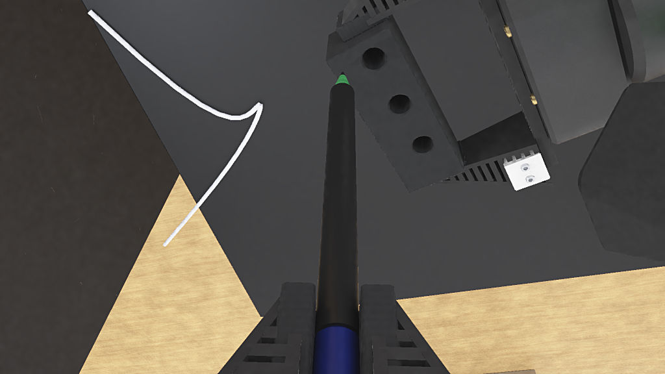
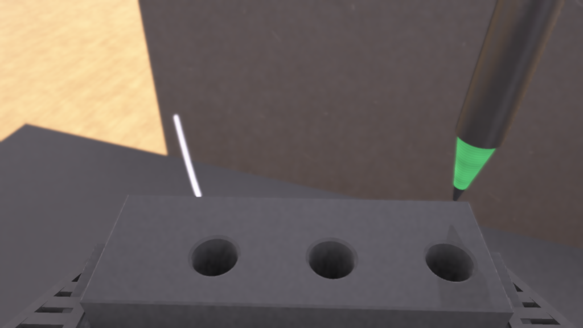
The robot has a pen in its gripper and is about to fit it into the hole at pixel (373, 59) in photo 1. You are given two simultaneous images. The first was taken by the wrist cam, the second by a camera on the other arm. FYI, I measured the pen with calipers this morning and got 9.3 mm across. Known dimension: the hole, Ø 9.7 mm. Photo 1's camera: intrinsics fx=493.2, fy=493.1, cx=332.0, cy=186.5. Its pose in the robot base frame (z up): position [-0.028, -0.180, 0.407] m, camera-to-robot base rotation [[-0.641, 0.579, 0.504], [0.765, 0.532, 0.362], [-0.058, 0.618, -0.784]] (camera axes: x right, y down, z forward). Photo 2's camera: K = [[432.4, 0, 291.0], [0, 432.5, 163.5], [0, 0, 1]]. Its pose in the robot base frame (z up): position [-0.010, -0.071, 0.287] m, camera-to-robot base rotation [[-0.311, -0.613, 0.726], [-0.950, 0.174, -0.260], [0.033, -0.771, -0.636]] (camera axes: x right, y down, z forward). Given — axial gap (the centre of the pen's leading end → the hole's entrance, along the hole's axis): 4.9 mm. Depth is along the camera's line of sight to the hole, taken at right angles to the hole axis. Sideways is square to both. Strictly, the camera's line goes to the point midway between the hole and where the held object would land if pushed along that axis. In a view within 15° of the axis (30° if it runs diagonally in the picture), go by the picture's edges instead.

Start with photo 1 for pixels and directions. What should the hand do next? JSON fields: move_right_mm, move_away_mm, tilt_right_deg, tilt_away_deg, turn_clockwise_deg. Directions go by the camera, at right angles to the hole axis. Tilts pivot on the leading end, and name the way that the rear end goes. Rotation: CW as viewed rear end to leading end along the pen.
{"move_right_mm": 12.7, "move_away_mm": -3.4, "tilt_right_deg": -1, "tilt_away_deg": 1, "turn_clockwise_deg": 0}
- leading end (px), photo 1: (342, 72)
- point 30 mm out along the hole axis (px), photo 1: (376, 95)
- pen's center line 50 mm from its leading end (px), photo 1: (341, 139)
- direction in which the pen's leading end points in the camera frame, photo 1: [0.03, -0.62, 0.78]
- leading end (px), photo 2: (454, 199)
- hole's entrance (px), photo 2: (450, 260)
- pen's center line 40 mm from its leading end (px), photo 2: (520, 25)
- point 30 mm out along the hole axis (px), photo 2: (494, 143)
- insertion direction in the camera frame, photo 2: [0.00, 0.77, 0.64]
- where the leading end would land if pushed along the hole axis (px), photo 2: (449, 215)
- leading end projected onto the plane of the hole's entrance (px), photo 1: (342, 67)
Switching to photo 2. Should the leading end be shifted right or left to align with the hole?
right
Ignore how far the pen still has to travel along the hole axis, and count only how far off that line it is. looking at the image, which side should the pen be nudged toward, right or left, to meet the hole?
right
